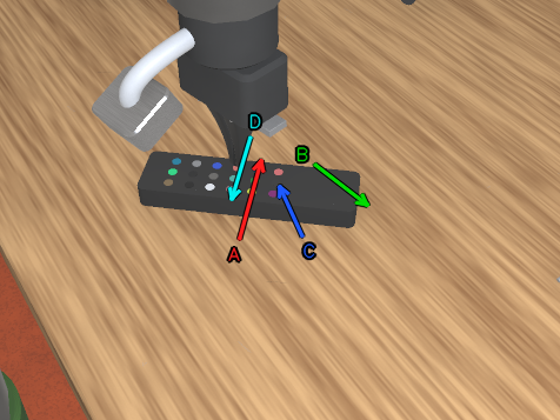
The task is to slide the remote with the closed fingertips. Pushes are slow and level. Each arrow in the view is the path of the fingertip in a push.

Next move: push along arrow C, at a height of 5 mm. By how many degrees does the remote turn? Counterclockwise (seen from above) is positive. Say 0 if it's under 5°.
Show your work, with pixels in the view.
The push goes from (302, 236) to (279, 186).
In the view, it goes mostly up.
The center of mass is at (250, 188).
The push's line passes right of the center of mass.
Pushing up, right of the center of mass, turns it counterclockwise.
Answer: 23
